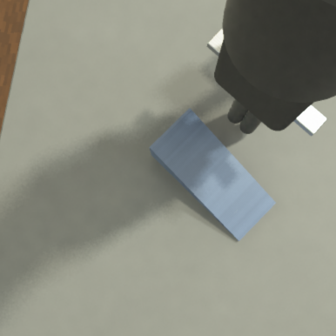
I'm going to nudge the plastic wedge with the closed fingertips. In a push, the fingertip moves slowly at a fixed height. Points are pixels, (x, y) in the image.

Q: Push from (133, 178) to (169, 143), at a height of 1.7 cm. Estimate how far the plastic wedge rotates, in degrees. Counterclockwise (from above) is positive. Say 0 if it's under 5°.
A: -20
